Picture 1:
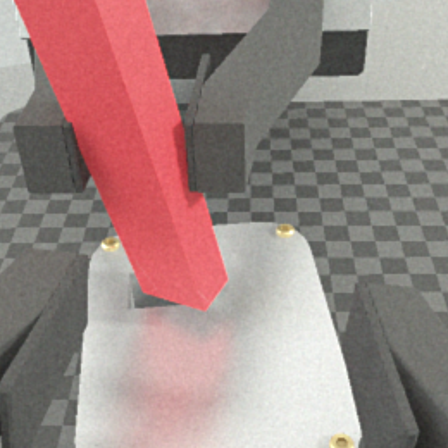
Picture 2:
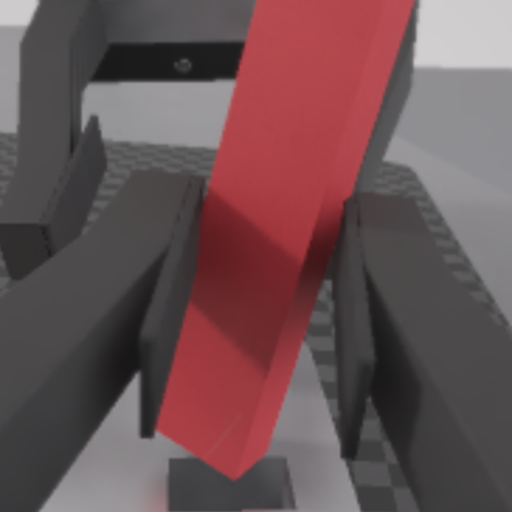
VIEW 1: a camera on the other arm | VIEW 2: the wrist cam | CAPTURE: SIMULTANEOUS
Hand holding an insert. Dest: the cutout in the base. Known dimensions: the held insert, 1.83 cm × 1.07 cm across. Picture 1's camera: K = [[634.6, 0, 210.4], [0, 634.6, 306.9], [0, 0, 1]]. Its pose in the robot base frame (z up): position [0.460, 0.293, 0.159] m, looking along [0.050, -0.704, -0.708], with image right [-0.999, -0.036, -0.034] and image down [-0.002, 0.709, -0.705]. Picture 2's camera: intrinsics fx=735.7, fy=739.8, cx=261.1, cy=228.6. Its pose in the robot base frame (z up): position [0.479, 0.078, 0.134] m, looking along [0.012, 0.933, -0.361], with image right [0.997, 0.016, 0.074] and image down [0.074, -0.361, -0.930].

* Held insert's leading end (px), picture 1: [185, 286]
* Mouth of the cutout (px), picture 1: [169, 287]
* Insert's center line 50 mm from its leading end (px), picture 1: [115, 99]
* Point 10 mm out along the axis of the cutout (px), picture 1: [166, 257]
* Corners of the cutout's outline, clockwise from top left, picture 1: [128, 273], [208, 266], [213, 302], [128, 309]
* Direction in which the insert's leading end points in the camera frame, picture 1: [0.23, 0.67, 0.71]
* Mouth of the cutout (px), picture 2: [230, 483]
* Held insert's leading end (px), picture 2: [207, 438]
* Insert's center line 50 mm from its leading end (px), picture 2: [287, 163]
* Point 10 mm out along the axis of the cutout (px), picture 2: [233, 433]
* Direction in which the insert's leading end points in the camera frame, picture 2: [-0.26, 0.91, 0.32]
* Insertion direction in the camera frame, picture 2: [-0.07, 0.93, 0.36]
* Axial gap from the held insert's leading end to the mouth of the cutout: 5.0 mm
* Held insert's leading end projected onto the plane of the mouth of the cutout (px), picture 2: [205, 462]
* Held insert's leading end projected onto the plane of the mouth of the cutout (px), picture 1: [186, 300]
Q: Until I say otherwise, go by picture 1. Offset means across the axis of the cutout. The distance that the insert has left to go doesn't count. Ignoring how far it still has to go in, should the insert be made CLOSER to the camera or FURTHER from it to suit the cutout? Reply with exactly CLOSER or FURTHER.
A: FURTHER
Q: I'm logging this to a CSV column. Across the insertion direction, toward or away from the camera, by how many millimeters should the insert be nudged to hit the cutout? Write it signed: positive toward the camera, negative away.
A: -5.3
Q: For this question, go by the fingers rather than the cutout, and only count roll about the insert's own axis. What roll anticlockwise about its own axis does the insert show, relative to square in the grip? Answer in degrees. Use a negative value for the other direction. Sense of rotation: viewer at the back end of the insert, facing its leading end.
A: -28
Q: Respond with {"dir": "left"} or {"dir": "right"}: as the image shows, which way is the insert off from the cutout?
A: {"dir": "right"}
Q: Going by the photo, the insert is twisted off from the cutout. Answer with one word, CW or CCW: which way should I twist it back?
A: CCW
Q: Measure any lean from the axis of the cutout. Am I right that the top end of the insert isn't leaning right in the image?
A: Yes
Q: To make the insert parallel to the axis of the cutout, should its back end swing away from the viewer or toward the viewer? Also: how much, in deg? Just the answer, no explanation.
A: Away, 1°
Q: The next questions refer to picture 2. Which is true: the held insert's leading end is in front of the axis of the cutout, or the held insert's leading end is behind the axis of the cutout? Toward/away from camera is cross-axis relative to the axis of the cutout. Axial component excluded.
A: Behind
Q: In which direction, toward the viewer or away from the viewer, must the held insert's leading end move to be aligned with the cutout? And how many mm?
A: Toward, 4.9 mm
